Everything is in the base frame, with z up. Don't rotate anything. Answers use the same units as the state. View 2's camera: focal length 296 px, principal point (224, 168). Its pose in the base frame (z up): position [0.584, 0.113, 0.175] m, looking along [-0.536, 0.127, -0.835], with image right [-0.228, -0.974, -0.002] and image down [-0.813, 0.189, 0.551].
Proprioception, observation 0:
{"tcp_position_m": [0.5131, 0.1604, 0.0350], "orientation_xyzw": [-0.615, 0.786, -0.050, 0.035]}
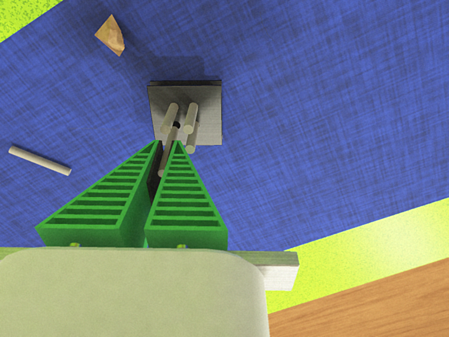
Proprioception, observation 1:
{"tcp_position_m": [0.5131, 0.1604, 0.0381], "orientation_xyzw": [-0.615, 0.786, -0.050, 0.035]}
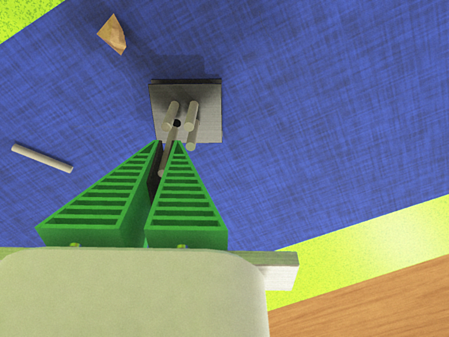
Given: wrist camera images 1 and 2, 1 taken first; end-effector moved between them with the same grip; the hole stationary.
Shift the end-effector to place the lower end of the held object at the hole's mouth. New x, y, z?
[0.5130, 0.1604, 0.0282]

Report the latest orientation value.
[-0.615, 0.786, -0.050, 0.035]
